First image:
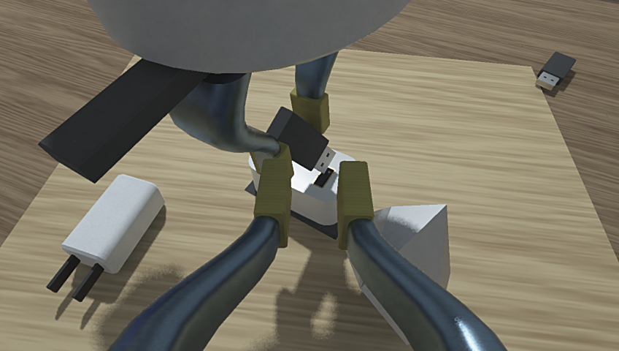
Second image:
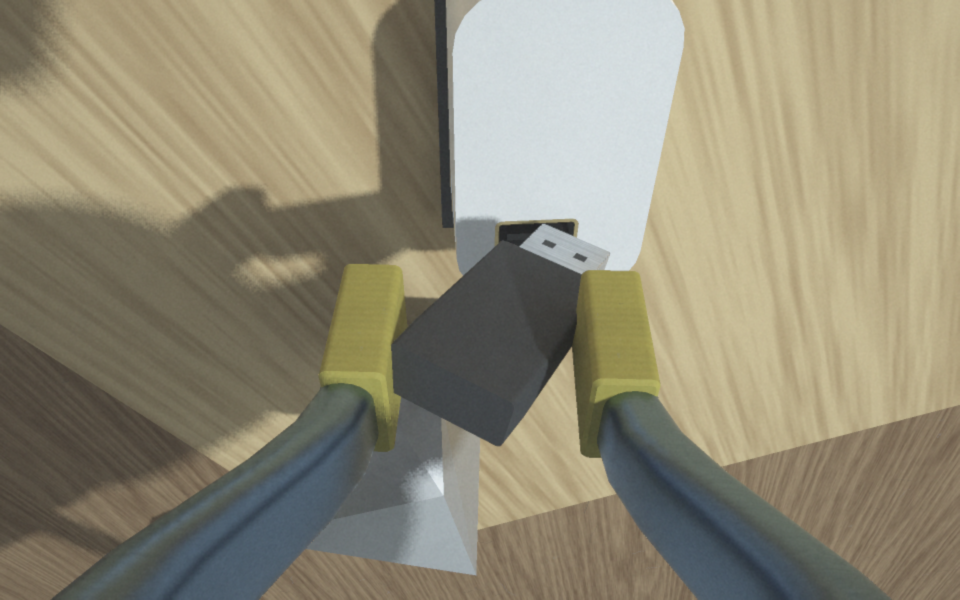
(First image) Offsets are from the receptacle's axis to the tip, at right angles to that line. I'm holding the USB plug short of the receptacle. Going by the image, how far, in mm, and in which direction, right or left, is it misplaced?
1.4 mm, right
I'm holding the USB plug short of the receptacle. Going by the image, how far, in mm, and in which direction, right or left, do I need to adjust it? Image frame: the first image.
1.4 mm, left
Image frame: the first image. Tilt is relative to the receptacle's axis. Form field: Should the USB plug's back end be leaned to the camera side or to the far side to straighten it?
The back end should be leaned 21.1° to the far side.
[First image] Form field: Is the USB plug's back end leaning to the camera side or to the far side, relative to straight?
The back end leans 21.1° to the camera side.
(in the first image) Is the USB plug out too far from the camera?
Yes
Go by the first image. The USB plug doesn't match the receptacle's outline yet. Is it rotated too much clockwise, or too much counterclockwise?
It's rotated too much clockwise.
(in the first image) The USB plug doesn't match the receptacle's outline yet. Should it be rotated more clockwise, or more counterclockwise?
It should be rotated more counterclockwise.
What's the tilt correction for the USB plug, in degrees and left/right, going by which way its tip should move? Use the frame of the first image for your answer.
26.7° left
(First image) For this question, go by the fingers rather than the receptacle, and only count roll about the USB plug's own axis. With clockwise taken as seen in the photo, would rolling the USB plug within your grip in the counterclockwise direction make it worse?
No
